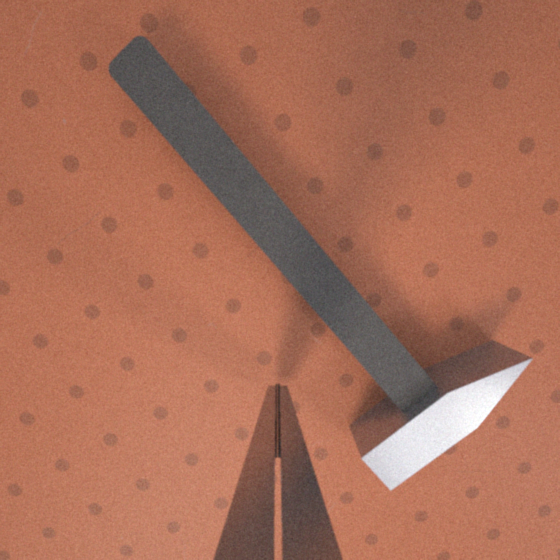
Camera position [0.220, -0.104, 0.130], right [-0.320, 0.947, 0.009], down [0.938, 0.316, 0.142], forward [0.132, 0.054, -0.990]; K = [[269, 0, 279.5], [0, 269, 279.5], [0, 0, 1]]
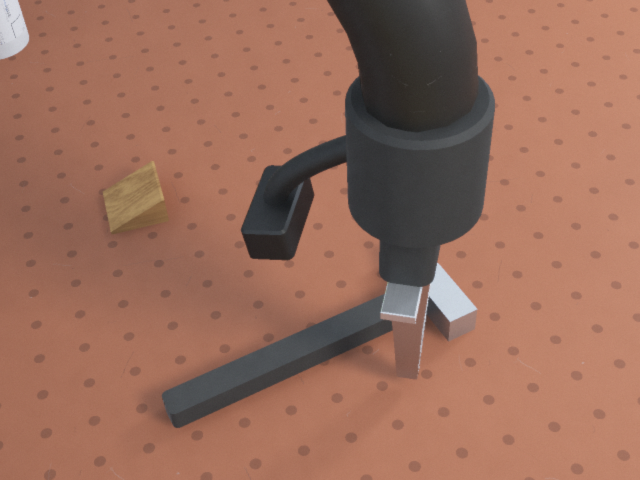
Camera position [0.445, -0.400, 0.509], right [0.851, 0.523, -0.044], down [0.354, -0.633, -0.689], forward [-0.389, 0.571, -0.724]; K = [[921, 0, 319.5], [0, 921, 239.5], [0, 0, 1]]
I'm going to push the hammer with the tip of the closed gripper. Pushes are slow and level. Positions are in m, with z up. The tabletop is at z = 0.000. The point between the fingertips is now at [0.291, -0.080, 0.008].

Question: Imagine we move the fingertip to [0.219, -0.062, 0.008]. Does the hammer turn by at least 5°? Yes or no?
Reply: Yes

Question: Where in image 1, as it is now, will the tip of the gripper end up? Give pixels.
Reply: [366, 268]

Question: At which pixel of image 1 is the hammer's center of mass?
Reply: [407, 393]
